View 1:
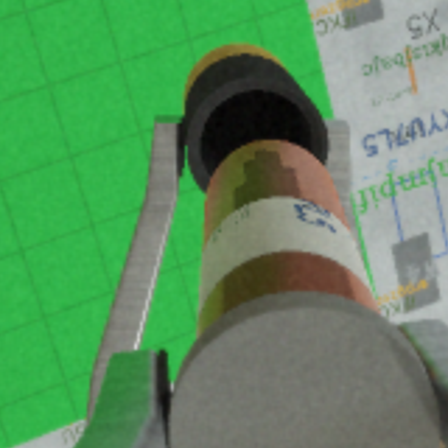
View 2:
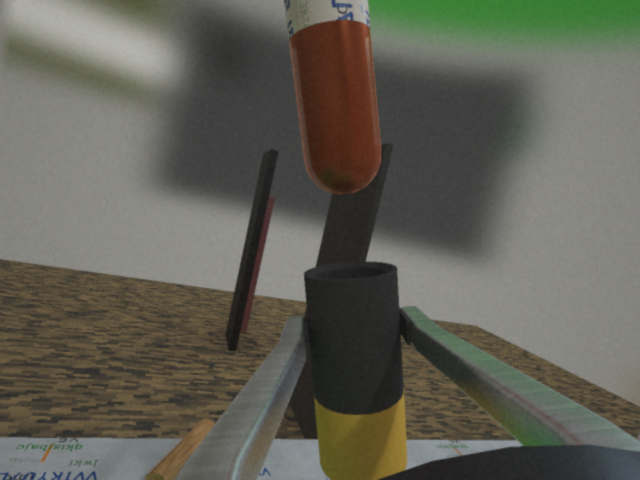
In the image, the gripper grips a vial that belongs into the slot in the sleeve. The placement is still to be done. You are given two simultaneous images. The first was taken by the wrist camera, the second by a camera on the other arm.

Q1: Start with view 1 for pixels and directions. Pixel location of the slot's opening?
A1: (257, 147)
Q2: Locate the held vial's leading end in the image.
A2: (268, 187)
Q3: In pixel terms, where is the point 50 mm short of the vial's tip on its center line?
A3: (279, 268)
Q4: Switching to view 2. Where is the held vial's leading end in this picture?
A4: (346, 193)
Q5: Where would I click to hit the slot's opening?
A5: (349, 269)
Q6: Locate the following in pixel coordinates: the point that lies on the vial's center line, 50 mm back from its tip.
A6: (330, 46)
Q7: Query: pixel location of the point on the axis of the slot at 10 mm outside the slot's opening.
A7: (348, 244)
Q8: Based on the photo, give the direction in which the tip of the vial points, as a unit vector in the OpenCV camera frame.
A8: [0.12, 0.98, 0.17]
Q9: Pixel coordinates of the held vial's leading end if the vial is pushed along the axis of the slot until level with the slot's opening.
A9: (351, 271)
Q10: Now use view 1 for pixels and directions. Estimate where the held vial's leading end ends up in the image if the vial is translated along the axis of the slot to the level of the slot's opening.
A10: (258, 159)
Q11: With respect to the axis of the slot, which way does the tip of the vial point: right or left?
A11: Right
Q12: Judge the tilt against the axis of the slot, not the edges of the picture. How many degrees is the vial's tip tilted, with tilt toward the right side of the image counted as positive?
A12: 3°
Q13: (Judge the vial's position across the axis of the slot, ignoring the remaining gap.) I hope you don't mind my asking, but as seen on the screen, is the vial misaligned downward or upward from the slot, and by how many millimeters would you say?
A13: Downward, 3.0 mm
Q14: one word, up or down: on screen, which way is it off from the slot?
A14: down
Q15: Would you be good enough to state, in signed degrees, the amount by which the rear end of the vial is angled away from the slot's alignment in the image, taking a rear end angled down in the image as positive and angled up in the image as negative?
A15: +2°
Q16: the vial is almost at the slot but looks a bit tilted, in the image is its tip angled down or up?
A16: its tip is angled up.
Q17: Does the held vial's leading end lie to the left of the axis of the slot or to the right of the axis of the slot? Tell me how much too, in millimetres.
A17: Right, 0.3 mm
